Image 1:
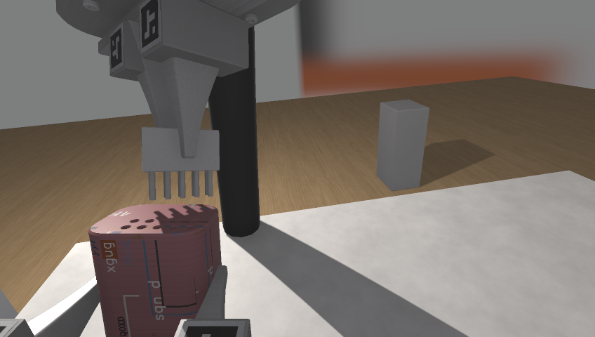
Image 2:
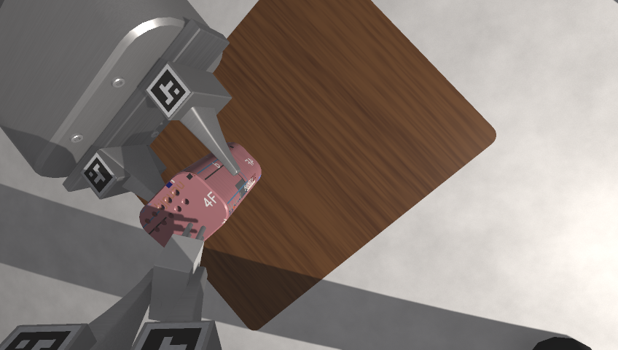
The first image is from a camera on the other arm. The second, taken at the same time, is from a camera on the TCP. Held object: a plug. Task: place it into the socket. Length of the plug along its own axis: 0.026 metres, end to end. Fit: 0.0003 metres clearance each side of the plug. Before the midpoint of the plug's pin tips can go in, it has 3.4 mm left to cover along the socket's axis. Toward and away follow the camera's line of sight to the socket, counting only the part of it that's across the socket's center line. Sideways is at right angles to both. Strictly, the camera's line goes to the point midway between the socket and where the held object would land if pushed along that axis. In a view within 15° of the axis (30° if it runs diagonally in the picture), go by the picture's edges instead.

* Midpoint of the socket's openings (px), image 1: (161, 223)
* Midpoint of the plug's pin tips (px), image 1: (181, 197)
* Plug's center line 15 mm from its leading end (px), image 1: (181, 158)
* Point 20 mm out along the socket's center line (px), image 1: (154, 164)
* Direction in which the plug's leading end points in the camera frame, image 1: [0.01, 1.00, 0.04]
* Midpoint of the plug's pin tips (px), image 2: (193, 245)
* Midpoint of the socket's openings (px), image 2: (165, 211)
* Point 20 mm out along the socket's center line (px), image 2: (133, 237)
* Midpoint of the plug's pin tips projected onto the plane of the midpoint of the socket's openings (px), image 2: (197, 241)
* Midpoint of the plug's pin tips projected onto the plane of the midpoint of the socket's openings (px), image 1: (182, 205)
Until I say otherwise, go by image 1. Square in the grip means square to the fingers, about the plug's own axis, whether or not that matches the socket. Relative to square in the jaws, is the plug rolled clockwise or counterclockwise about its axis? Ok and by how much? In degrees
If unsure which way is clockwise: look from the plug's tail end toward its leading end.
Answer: Clockwise, 19°
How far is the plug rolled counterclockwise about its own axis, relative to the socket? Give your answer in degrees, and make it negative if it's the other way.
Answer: +29
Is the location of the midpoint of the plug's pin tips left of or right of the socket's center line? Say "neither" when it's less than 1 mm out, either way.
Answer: Right
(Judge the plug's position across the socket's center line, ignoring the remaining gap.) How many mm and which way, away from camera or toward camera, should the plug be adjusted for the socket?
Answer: 16 mm toward the camera.
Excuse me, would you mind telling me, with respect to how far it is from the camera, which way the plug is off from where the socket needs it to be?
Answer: Too far from the camera
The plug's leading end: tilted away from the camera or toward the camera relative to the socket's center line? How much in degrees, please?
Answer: Toward, 10°
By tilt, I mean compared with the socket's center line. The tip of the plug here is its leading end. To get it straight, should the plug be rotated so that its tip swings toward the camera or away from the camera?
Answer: Away from the camera
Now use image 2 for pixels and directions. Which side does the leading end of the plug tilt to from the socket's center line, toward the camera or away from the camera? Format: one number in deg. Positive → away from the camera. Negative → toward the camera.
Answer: 0
